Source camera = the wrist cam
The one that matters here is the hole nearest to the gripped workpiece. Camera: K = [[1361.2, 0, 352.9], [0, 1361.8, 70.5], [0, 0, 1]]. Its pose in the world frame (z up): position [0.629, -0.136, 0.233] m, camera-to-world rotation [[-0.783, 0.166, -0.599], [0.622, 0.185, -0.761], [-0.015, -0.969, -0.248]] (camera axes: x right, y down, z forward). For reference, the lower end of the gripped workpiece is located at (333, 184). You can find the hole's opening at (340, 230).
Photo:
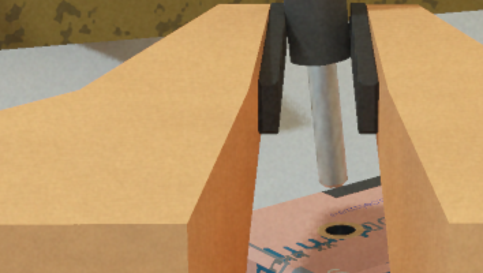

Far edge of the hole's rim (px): (340, 224)
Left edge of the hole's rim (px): (325, 230)
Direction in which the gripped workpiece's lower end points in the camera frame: [0.09, 0.96, 0.25]
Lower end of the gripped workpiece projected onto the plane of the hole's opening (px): (334, 239)
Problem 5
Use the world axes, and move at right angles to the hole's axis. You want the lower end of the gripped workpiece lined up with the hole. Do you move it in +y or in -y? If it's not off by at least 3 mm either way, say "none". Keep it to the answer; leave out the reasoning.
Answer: none
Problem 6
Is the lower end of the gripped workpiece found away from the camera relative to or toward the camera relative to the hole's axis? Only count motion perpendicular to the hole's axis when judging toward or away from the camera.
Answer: Toward
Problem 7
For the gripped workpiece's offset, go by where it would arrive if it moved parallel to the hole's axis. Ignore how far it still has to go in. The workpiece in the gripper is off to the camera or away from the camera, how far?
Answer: To the camera, 4 mm.
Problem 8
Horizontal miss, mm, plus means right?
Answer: -1 mm
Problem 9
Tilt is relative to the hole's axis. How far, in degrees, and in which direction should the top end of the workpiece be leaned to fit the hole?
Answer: 4.4° to the right
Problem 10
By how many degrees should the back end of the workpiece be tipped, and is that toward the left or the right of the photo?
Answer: 4.4°, toward the right.
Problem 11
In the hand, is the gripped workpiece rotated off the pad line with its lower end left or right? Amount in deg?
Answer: Right, 5.6°
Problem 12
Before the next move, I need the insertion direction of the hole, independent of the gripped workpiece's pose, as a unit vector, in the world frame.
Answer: [0.00, 0.00, -1.00]
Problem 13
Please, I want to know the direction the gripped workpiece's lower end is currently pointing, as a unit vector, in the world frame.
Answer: [-0.06, 0.05, -1.00]
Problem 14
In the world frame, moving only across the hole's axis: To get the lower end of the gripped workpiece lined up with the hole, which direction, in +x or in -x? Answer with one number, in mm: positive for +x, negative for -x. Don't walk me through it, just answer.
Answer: -3
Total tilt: 4.4°
